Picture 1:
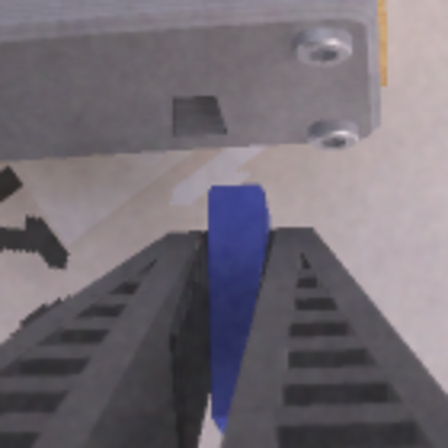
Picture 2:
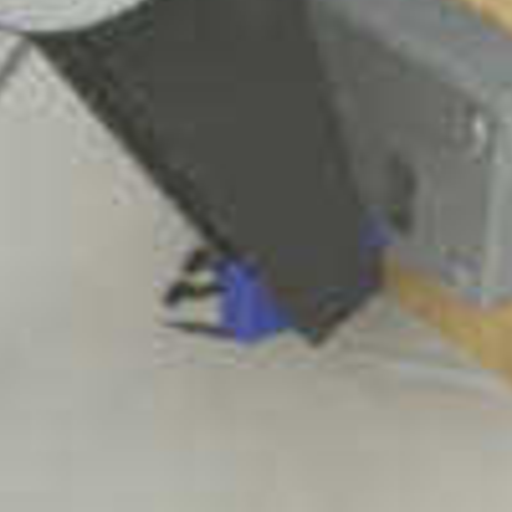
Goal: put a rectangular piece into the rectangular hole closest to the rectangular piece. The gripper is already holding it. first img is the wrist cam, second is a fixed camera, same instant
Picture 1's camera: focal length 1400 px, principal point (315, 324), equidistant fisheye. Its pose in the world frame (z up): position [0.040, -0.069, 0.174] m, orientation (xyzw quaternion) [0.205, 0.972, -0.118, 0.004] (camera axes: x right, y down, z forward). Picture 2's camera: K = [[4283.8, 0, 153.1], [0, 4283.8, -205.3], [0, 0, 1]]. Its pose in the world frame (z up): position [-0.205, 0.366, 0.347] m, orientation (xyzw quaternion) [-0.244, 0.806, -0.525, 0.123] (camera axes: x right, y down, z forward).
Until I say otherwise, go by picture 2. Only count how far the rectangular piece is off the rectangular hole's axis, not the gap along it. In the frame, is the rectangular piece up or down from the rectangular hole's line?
It's down from the line in the frame.
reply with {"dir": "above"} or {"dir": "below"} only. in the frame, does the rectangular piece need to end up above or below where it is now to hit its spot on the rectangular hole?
{"dir": "above"}
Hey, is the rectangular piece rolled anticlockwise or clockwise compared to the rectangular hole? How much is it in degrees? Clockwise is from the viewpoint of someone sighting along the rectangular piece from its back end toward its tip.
1° clockwise
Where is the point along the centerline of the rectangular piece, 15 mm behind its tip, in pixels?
(293, 282)
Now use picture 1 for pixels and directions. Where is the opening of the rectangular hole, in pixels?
(193, 117)
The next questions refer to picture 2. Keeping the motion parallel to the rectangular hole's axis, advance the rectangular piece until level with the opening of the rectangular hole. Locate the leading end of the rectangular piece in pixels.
(414, 240)
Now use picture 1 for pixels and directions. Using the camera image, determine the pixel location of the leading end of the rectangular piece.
(239, 199)
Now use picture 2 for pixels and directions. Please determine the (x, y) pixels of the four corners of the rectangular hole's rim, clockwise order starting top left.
(388, 151), (416, 169), (409, 237), (382, 218)
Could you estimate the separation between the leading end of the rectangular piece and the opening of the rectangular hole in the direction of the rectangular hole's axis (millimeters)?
7.9
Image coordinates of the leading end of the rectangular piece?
(373, 254)
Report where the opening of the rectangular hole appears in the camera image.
(398, 194)
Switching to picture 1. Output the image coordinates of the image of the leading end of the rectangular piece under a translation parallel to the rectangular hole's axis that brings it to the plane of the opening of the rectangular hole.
(238, 132)
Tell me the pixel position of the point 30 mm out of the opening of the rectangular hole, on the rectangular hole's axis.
(196, 385)
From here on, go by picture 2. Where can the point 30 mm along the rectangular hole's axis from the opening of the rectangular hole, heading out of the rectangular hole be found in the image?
(238, 248)
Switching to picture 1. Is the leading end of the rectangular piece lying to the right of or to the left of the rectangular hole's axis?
right
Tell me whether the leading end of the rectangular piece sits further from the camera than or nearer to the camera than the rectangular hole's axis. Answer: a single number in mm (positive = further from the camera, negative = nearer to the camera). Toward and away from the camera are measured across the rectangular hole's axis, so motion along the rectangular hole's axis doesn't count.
5.0
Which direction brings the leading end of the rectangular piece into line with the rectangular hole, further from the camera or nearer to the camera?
nearer
